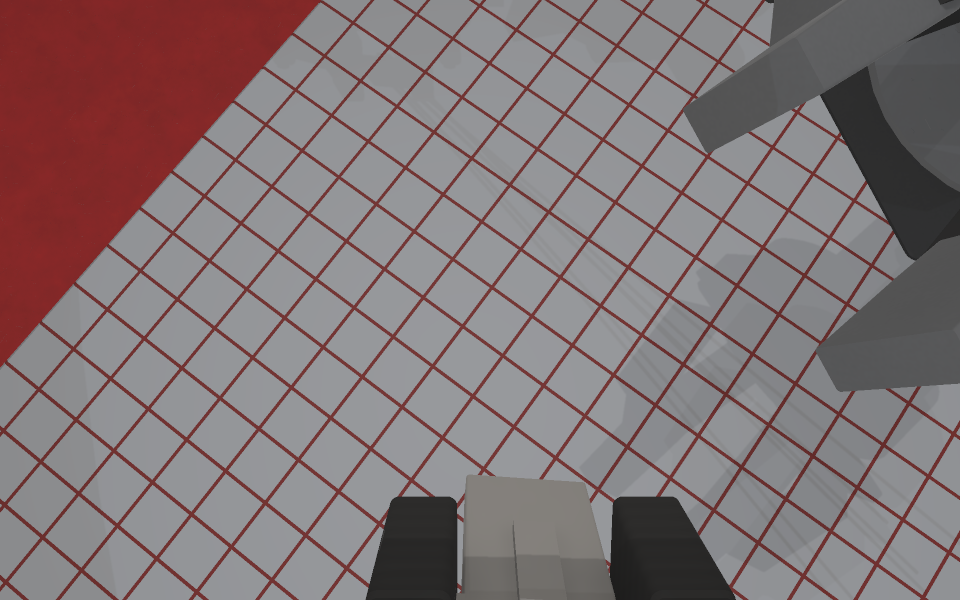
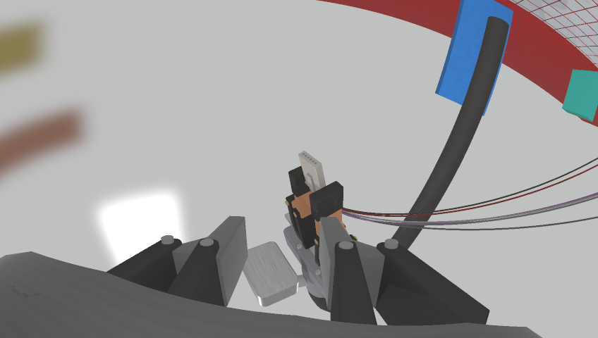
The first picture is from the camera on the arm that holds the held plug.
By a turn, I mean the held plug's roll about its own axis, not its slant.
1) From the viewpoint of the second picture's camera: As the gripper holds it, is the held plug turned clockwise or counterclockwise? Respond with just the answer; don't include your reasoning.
Counterclockwise
